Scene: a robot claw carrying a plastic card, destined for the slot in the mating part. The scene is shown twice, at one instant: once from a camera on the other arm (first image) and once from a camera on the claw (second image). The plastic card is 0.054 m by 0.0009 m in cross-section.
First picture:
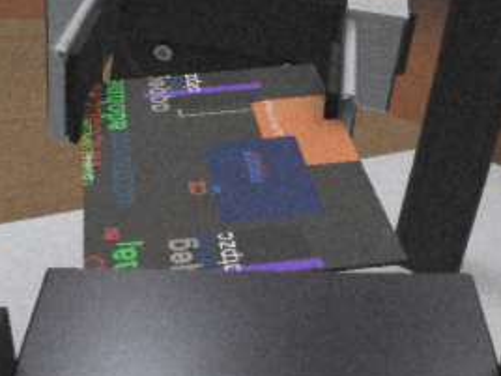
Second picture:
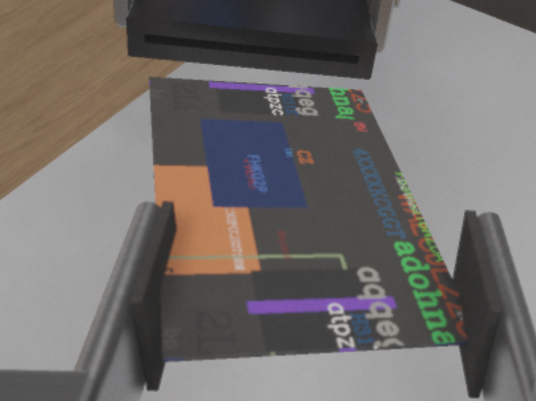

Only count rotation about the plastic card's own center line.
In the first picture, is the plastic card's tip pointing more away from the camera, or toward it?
toward
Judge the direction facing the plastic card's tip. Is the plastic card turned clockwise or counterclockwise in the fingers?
counterclockwise
